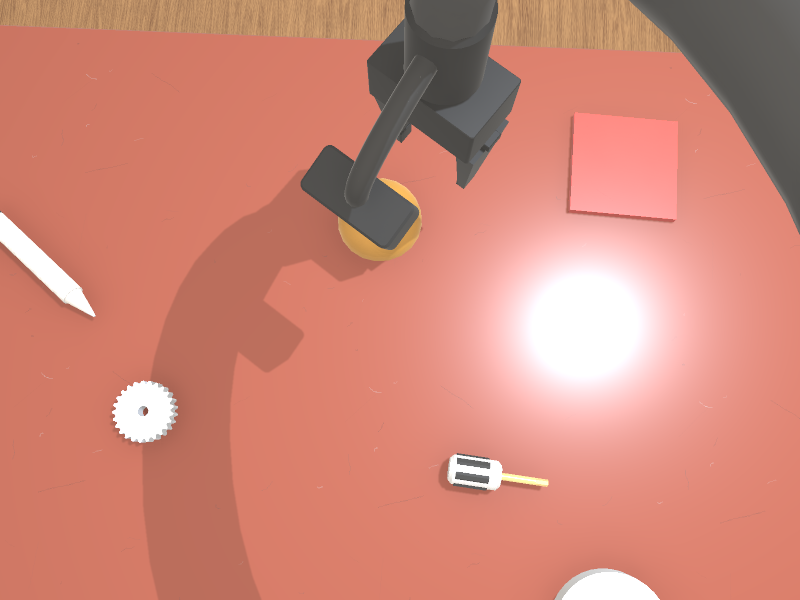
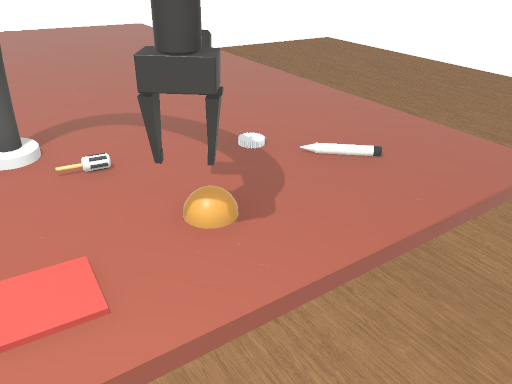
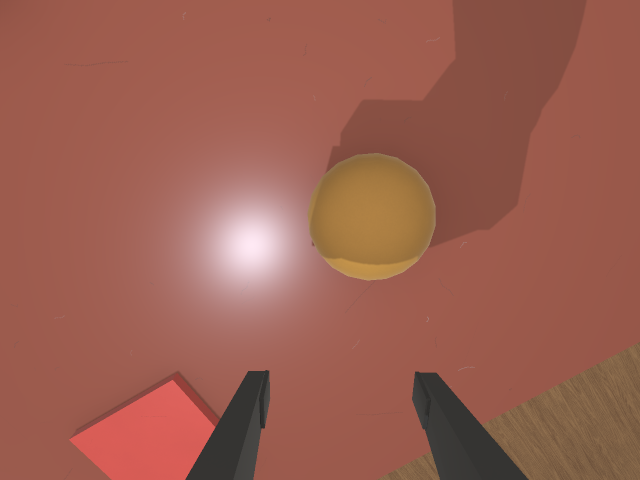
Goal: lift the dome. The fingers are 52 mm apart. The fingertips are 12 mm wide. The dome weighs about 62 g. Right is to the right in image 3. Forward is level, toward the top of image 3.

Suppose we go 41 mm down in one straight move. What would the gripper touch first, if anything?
Nothing
